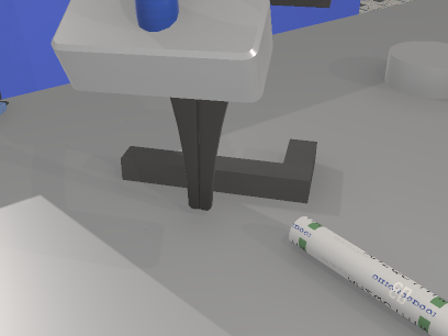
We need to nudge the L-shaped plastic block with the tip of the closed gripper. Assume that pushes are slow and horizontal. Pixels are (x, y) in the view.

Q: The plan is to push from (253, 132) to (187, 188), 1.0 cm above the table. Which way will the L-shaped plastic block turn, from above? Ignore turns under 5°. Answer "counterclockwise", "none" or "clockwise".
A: counterclockwise
